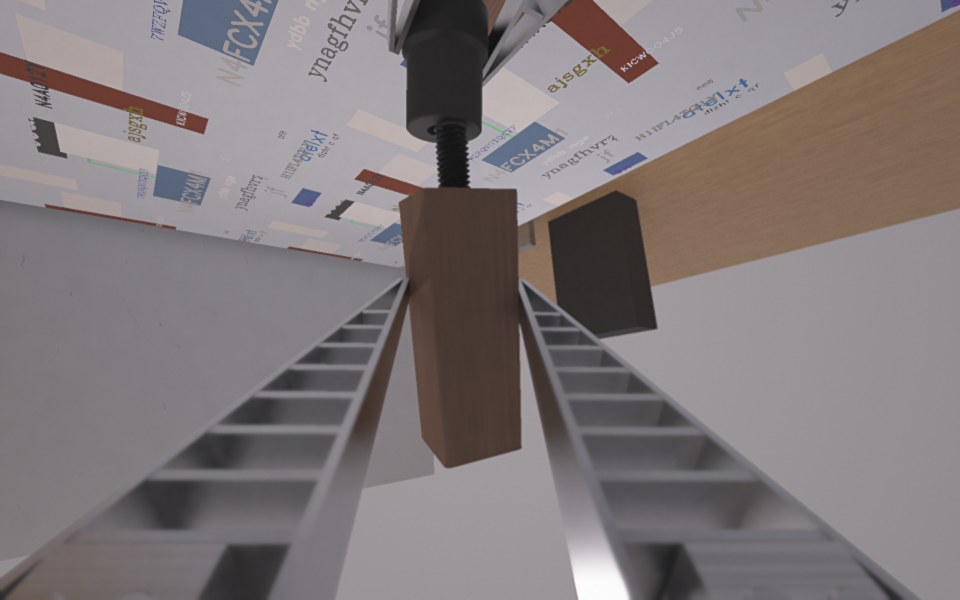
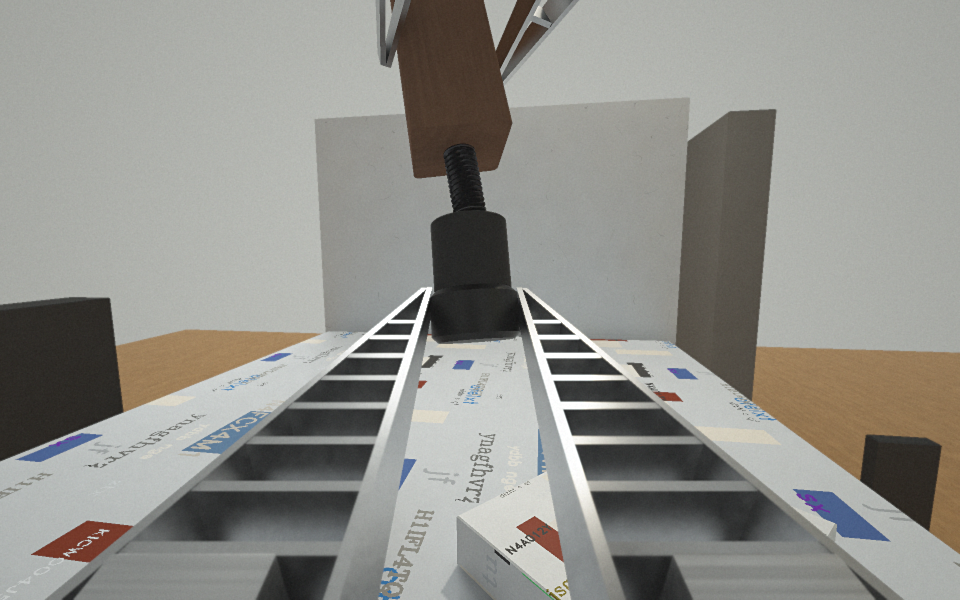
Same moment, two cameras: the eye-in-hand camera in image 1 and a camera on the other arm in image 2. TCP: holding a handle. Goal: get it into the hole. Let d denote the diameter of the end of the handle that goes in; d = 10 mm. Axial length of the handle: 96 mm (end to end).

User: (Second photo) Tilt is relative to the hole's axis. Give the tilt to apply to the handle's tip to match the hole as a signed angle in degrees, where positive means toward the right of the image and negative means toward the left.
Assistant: -5.7°

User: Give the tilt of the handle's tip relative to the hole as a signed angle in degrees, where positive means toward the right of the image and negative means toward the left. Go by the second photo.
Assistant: +5.7°

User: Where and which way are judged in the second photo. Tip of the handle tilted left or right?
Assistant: Right

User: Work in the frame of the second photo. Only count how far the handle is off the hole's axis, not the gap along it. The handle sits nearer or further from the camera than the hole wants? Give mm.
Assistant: Nearer, 5.9 mm.

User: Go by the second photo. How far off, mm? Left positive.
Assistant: -0.8 mm

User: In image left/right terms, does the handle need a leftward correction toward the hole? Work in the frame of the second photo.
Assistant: Yes

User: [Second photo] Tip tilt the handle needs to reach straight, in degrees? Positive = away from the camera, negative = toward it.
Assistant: +1.6°

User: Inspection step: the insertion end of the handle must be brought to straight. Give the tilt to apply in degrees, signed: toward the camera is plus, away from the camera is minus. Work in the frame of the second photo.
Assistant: -1.6°

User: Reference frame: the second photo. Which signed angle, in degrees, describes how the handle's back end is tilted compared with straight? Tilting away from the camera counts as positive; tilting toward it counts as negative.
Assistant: +1.6°
